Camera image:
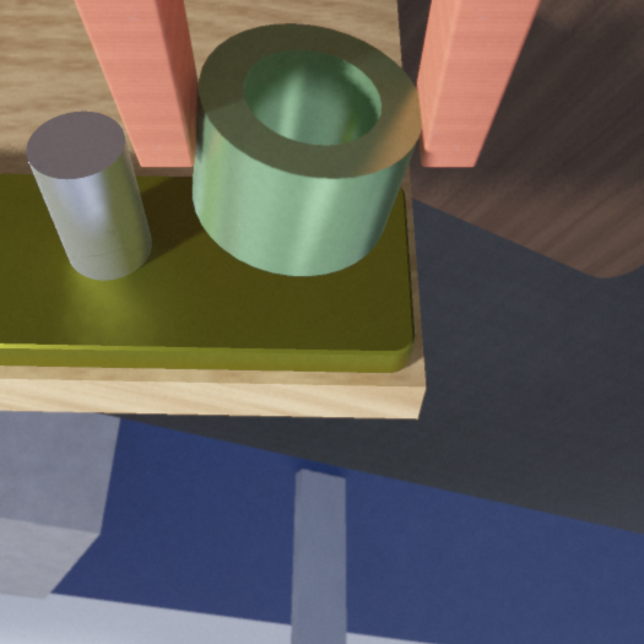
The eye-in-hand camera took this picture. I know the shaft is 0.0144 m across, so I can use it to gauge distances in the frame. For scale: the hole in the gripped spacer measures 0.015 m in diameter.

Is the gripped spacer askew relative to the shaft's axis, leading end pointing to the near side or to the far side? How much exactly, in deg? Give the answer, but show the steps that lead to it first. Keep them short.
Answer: Leading end at (291, 199)
10 mm back along its center line: (303, 139)
If it were straight, that would be at (289, 138)
The difference has a component of 2.7 px to the near side
At about 6.25 px/mm, that's 2.7 / 6.25 = 0.4 mm
Its tail end leans asin(0.4 / 10) = 2° that way, so its leading end points to the far side
So: Far side, 2°
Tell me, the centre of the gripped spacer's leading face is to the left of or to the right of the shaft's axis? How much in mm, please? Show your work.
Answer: Leading end at (291, 199), shaft at (75, 144)
Gap along the axis ≈ 8.0 mm
Pushed straight on, it lands at (291, 240)
Its miss has a component of 192.9 px right
Scale that way ≈ 7.19 px/mm
Offset = 192.9 / 7.19 = 26.8 mm
So: Right, 26.8 mm
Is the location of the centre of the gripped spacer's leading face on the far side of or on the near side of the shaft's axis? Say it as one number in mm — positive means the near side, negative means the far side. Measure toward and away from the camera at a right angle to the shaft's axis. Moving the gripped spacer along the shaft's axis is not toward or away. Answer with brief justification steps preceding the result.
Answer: Leading end at (291, 199), shaft at (75, 144)
Gap along the axis ≈ 8.0 mm
Pushed straight on, it lands at (291, 240)
Its miss has a component of 130.9 px to the near side
Scale that way ≈ 5.18 px/mm
Offset = 130.9 / 5.18 = 25.3 mm
So: 25.3
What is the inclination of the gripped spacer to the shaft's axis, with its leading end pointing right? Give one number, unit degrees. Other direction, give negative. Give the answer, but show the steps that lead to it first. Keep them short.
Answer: Leading end at (291, 199)
10 mm back along its center line: (303, 139)
If it were straight, that would be at (289, 138)
The difference has a component of 13.4 px right
At about 8.67 px/mm, that's 13.4 / 8.67 = 1.5 mm
Its tail end leans asin(1.5 / 10) = 9° that way, so its leading end points left
So: -9
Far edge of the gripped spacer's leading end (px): (271, 130)
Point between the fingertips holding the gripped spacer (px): (307, 127)
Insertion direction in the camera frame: [0.00, 0.56, 0.83]
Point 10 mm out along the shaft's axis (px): (57, 88)
